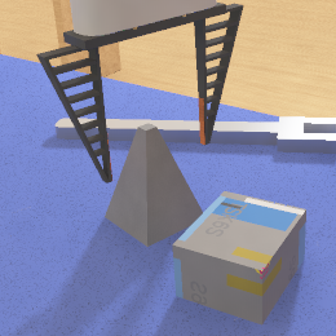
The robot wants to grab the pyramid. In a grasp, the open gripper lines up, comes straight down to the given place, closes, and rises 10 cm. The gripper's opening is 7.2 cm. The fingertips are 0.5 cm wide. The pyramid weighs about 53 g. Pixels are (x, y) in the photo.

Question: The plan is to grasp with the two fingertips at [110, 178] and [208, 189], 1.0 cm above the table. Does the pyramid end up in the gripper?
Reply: No.
